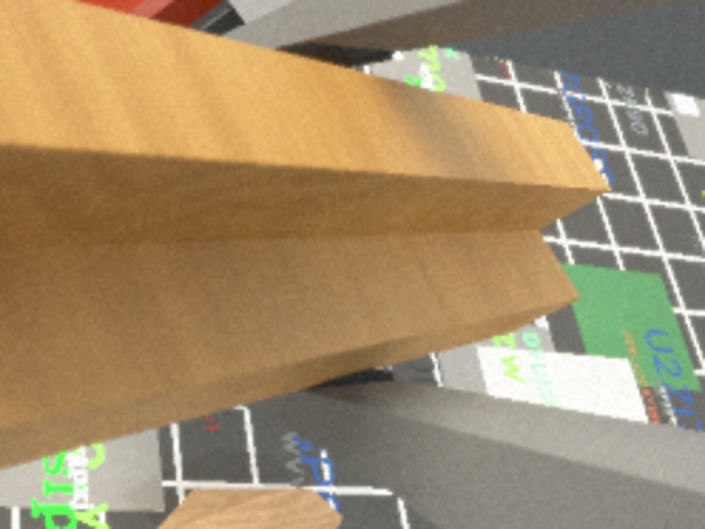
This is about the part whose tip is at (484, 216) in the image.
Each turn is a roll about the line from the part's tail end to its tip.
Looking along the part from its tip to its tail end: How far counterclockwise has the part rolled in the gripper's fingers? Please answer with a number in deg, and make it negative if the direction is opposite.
-30.6
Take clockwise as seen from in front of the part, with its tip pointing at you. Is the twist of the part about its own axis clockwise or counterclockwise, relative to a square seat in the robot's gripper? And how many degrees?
30.6° clockwise
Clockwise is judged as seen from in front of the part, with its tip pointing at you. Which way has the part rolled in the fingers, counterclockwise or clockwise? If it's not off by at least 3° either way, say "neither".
clockwise
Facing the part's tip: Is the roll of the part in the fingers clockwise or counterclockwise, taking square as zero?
clockwise
